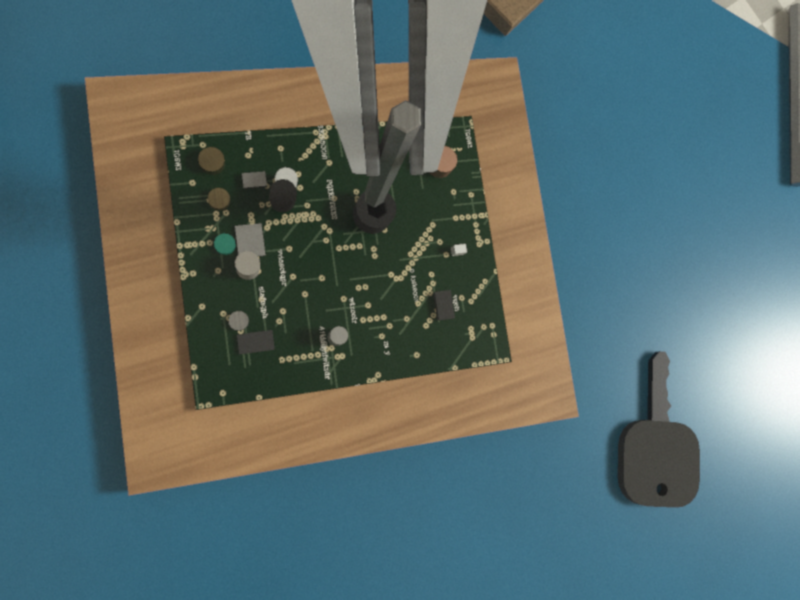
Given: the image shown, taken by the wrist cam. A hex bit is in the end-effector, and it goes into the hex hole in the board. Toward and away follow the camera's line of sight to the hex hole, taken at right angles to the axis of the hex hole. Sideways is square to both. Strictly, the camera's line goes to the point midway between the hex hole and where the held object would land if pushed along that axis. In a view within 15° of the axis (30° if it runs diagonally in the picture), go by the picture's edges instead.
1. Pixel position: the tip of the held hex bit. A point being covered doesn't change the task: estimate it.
[373, 197]

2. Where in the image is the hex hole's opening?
[376, 208]

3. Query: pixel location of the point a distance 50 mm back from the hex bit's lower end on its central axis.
[394, 146]

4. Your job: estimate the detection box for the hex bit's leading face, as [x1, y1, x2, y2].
[364, 187, 382, 207]

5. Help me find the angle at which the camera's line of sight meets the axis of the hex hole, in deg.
18°

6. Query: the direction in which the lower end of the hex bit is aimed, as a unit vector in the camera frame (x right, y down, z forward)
[-0.11, 0.04, 0.99]

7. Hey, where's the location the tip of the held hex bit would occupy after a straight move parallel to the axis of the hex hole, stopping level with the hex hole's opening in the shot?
[365, 211]

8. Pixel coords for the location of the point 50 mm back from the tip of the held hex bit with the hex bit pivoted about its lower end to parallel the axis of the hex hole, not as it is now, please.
[417, 123]

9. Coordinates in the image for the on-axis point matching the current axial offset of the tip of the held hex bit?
[385, 193]

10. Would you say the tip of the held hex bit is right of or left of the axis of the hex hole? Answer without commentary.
Left

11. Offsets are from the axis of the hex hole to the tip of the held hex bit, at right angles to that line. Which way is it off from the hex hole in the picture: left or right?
Left

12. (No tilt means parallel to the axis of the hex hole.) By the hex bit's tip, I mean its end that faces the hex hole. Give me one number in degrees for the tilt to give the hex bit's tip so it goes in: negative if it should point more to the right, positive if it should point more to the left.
+2°

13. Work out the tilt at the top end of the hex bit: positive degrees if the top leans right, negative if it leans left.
-2°

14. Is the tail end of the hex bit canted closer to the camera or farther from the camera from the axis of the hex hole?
Closer

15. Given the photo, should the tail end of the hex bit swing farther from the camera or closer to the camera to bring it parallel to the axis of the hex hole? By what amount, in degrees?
Farther, 7°

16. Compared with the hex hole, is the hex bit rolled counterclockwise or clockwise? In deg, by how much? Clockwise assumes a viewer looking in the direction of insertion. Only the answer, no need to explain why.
Clockwise, 6°

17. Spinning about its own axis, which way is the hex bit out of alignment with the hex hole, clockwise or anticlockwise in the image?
It's out clockwise.
